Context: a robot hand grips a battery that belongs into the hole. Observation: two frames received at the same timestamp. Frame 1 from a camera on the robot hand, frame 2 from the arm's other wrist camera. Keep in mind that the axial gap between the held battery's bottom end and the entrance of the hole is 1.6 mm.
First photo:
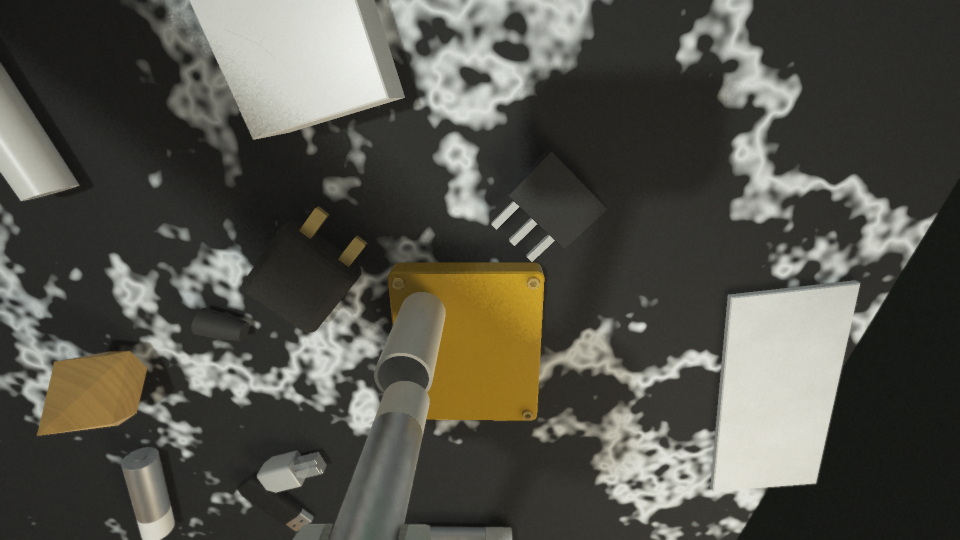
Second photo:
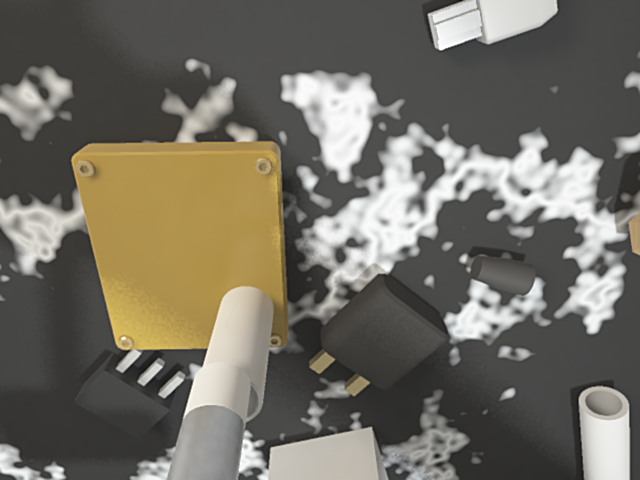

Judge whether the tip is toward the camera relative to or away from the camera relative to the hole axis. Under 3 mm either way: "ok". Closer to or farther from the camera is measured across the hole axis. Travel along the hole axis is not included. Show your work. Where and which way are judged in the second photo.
The second photo: tip at [222, 382], hole at [228, 400]
The first photo: tip at [406, 399], hole at [403, 377]
Let g be the gap along the axis, d the offset away from the second photo's camera, and s the offset to the right in the second photo
s ≈ -3.2 mm
In the second photo it looks -5.0 mm out along the axis: 0.71 g + 0.7 d + 0.01 s = -5.0
In the first photo it looks 7.7 mm out along the axis: 0.62 g - 0.78 d + 0.06 s = 7.7
Solving: g = 1.7 mm, d = -8.8 mm
Answer: Toward
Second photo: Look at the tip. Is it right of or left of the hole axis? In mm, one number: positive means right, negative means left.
-3.2
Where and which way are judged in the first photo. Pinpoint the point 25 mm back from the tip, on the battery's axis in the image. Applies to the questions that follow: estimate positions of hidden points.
[392, 447]
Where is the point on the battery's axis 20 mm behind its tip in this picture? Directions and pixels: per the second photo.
[212, 432]
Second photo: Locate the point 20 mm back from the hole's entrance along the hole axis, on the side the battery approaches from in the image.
[219, 449]
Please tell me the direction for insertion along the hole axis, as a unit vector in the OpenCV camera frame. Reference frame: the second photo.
[-0.01, -0.46, 0.89]
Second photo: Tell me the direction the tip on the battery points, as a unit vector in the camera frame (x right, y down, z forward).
[-0.02, -0.48, 0.88]
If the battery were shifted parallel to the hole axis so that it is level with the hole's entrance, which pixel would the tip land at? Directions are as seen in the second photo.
[223, 379]
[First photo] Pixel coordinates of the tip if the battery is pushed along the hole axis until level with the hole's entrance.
[407, 396]
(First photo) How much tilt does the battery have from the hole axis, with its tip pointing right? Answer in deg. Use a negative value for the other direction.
+1
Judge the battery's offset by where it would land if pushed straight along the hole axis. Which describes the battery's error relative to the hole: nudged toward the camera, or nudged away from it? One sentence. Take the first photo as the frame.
It's nudged away from the camera.
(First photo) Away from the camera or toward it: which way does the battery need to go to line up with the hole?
toward
